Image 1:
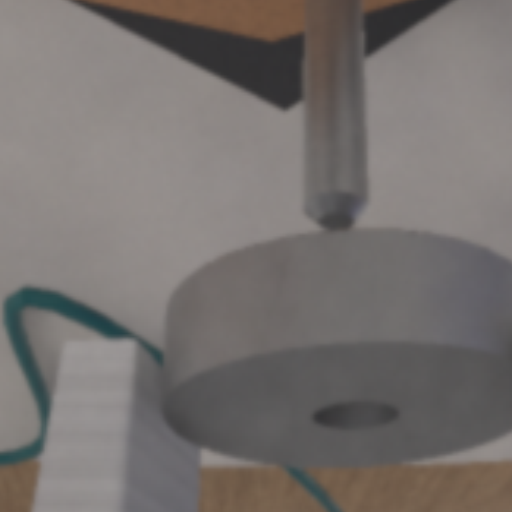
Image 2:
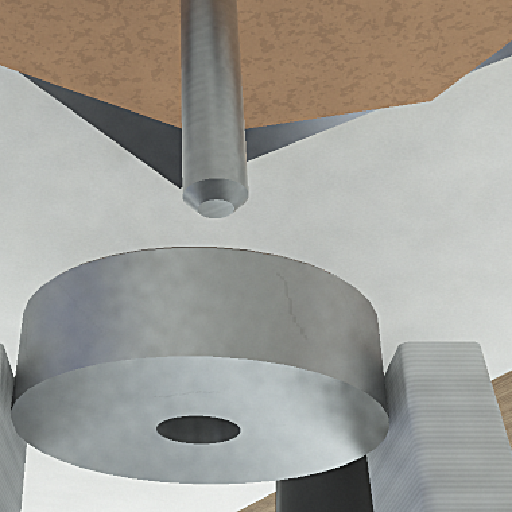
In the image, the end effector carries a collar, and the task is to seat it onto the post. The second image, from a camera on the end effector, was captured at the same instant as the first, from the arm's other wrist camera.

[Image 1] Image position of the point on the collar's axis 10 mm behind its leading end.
(355, 414)
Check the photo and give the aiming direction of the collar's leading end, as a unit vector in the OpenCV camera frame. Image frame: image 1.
[-0.03, -0.80, 0.60]
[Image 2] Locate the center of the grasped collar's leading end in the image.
(199, 330)
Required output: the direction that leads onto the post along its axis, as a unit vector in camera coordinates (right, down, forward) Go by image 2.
[0.00, -0.80, 0.60]
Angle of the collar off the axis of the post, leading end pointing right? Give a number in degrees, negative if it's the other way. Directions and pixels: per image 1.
-2
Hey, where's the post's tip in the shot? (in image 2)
(216, 209)
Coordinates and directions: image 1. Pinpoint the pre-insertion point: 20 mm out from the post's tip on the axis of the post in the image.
(337, 402)
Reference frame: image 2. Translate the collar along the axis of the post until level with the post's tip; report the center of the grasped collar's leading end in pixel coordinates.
(197, 224)
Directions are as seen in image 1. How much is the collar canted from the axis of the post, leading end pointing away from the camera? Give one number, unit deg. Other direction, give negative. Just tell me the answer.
0
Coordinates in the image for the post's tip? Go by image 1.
(335, 221)
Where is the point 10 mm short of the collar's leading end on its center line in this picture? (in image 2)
(198, 428)
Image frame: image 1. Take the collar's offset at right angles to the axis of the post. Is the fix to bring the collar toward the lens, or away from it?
Away from the lens, 3.4 mm.
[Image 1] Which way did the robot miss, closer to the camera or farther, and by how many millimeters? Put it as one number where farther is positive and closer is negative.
-3.4 mm
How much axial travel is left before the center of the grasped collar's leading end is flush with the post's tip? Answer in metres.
0.0124 m
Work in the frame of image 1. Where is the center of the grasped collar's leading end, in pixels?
(350, 316)
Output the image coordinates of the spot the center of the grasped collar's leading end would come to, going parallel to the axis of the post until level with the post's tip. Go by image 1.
(349, 205)
